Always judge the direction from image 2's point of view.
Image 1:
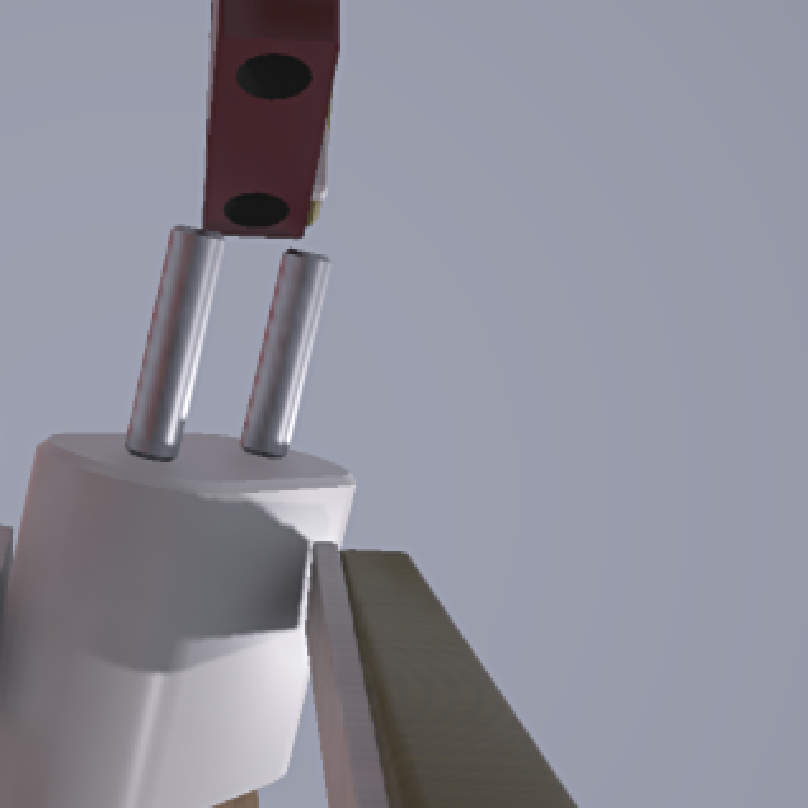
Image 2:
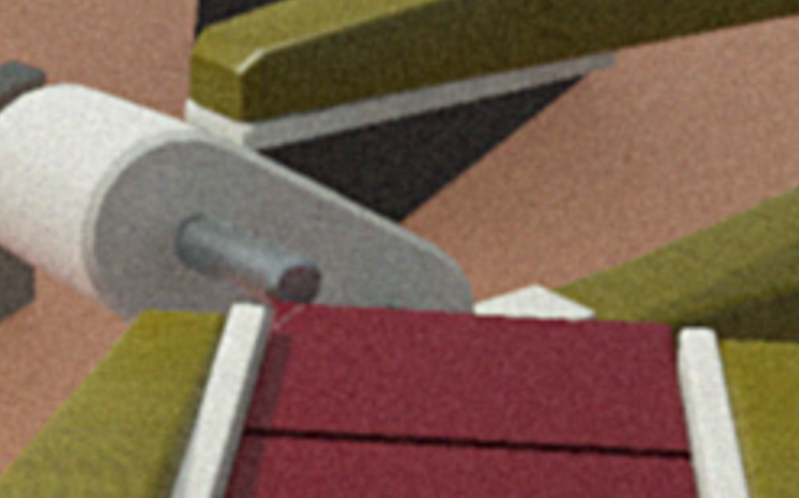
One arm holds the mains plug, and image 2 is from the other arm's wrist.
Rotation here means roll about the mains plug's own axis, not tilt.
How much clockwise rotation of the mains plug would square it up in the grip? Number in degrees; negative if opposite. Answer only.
-31.9

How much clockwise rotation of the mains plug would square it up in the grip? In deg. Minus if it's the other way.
-31.9
